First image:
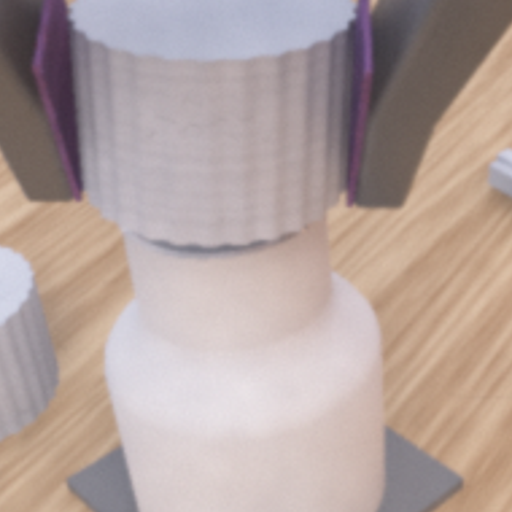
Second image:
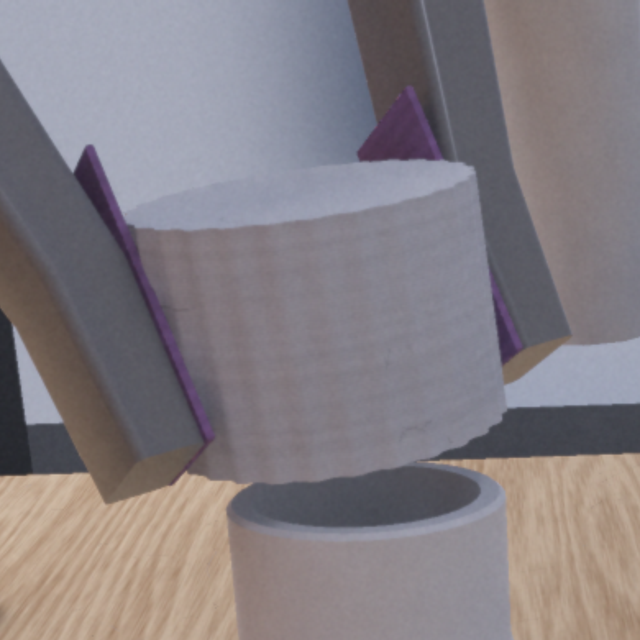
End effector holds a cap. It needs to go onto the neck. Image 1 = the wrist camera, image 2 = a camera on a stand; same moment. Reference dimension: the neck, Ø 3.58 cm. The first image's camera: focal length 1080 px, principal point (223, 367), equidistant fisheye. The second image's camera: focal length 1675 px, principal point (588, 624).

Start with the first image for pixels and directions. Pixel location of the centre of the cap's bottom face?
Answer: (215, 173)
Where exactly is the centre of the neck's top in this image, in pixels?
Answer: (221, 197)
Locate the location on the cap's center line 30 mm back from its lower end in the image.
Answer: (212, 3)
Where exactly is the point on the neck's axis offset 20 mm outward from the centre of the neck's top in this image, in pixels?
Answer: (206, 93)
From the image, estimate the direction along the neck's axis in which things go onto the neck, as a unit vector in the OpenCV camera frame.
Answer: [0.12, 0.76, 0.64]
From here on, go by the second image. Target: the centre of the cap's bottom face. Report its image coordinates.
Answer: (340, 427)
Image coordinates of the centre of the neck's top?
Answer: (366, 494)
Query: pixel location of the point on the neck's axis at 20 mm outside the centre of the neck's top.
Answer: (356, 339)
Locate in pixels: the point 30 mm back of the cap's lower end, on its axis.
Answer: (299, 192)
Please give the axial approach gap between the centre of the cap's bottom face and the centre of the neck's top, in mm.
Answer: 7.8 mm
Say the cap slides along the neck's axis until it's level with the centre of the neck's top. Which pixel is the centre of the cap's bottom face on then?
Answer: (345, 486)
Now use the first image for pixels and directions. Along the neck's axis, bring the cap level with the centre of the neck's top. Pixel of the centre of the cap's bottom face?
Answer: (220, 213)
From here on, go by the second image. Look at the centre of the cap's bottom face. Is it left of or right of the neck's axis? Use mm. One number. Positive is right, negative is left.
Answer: -2.7
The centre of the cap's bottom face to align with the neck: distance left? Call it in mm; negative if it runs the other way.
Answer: -2.7
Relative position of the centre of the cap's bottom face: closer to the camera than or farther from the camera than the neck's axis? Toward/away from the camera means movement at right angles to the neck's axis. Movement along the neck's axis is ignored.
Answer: Farther
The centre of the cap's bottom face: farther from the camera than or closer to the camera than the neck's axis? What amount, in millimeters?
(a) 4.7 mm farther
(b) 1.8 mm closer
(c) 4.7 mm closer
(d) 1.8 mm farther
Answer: a
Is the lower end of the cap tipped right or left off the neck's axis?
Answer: Right
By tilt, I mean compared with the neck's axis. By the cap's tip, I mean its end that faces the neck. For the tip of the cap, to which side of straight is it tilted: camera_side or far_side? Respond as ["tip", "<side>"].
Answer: ["tip", "far_side"]
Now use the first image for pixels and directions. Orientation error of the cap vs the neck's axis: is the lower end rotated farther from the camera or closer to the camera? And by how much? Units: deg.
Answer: Farther, 1.1°
